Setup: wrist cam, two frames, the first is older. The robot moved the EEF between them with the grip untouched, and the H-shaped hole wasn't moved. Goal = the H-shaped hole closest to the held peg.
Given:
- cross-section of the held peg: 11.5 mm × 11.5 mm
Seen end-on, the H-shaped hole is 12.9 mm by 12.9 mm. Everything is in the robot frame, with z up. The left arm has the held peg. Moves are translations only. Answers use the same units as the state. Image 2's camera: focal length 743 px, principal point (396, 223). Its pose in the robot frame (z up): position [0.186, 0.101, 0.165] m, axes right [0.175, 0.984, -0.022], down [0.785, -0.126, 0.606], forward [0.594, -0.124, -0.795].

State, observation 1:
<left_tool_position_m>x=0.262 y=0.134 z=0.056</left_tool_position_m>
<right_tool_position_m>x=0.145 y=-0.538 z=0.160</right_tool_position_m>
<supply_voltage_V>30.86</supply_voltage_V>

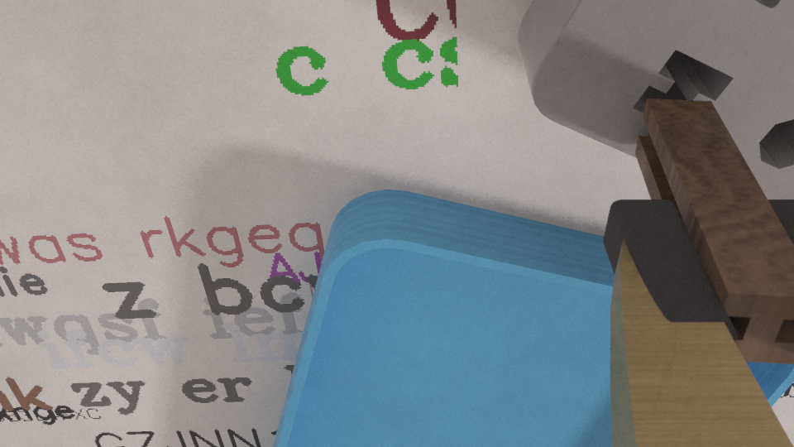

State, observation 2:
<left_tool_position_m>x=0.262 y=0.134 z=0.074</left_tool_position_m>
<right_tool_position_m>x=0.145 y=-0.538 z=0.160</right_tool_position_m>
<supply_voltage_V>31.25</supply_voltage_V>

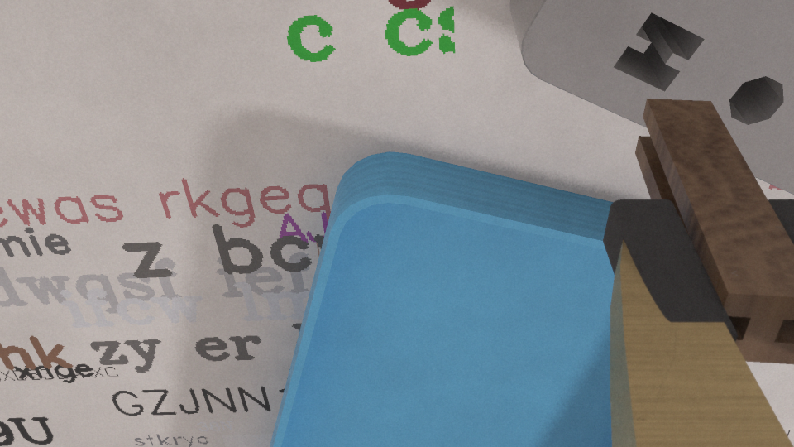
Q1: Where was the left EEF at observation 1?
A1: x=0.262 y=0.134 z=0.056
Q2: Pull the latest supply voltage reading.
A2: 31.25 V
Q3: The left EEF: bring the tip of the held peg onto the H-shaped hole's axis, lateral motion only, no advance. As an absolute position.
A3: x=0.256 y=0.136 z=0.074
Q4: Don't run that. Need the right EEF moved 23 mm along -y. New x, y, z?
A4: x=0.145 y=-0.561 z=0.160
